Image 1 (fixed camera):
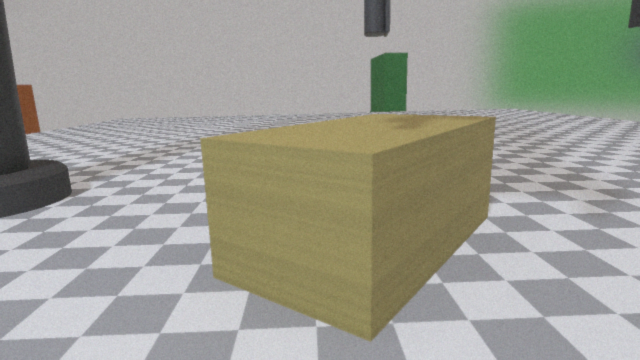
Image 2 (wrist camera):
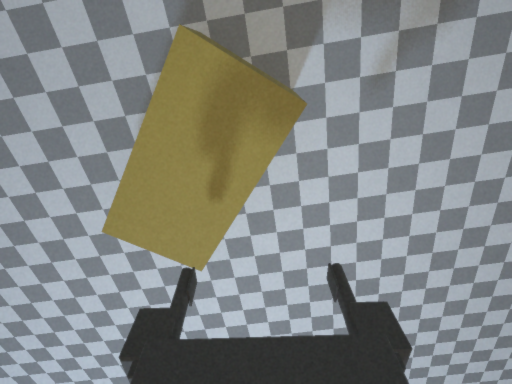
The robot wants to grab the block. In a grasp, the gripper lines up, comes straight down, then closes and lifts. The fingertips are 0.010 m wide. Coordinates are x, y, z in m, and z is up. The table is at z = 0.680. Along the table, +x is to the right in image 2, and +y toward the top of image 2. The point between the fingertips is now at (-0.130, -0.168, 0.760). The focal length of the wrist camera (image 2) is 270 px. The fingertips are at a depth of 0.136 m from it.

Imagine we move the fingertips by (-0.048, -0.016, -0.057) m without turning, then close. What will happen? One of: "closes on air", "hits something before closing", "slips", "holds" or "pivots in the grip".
slips

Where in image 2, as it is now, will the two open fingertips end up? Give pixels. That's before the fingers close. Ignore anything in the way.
(146, 233) and (238, 231)

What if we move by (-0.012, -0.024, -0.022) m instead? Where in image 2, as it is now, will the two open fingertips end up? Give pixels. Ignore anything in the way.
(186, 276) and (293, 273)

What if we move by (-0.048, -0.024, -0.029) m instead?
(132, 269) and (236, 266)

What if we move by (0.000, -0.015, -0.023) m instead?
(205, 264) and (314, 261)

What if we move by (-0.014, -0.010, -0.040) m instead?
(186, 241) and (288, 238)

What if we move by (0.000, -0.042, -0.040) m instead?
(212, 277) and (306, 274)

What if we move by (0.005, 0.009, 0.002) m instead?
(203, 263) and (340, 259)

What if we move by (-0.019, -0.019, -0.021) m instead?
(174, 273) and (284, 269)

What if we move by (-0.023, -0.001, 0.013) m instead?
(141, 297) and (284, 292)
